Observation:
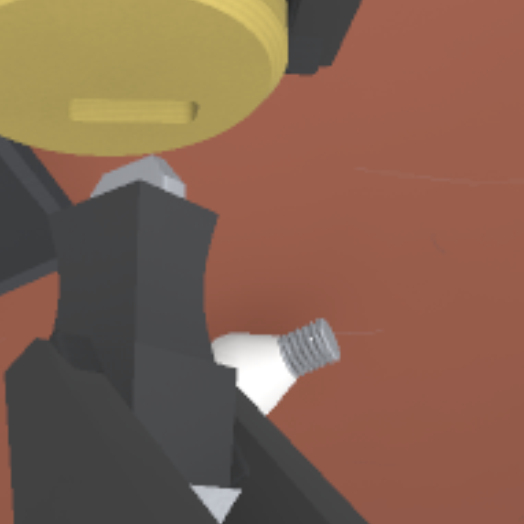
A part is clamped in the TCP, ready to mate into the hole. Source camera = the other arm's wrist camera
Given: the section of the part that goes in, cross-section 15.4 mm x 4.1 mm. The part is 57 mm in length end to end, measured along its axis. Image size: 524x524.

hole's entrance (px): [132, 111]
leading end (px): [133, 168]
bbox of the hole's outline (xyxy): [66, 98, 200, 123]
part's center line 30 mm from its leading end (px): [128, 391]
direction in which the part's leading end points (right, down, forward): [0.02, -0.99, 0.10]
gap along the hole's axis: 8.7 mm
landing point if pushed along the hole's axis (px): [131, 105]
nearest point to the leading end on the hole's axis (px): [134, 173]

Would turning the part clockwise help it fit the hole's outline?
Yes.

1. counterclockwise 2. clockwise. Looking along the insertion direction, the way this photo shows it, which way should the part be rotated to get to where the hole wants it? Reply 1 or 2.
2

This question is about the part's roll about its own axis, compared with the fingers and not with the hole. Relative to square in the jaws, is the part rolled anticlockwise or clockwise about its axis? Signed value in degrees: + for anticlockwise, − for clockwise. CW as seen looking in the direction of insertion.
0

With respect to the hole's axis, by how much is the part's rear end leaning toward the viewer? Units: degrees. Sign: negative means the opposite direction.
+1

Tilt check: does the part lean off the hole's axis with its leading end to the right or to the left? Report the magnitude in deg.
right, 3°
